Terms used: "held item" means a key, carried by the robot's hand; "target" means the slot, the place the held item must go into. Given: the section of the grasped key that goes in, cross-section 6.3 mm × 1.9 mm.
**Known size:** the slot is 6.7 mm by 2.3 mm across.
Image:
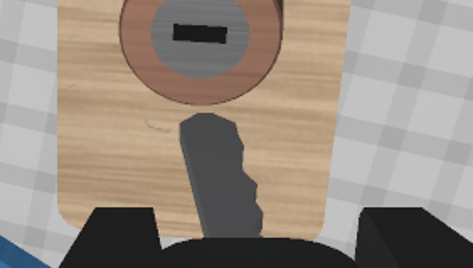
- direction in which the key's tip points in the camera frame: [0.00, -0.44, 0.90]
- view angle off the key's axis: 22.2 degrees
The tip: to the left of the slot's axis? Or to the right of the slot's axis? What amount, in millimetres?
right, 2 mm
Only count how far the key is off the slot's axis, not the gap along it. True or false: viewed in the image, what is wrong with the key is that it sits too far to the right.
True
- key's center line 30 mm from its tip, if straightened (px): (186, 267)
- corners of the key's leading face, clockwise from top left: (196, 113), (213, 113), (212, 129), (195, 129)
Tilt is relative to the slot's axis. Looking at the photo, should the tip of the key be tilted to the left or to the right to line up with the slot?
To the right.
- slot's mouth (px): (199, 33)
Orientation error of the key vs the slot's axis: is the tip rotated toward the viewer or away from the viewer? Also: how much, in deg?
away, 7.4 degrees
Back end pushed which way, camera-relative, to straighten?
Away from the camera.
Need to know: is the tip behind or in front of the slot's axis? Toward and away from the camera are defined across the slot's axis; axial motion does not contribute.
behind
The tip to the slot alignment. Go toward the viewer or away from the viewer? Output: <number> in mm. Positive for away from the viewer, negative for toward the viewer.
-2
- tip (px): (204, 121)
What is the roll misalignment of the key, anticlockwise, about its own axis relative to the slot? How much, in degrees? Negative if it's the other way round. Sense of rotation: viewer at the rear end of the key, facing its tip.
0.0
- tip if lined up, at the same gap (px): (189, 102)
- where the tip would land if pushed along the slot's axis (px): (213, 50)
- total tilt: 11.5 degrees
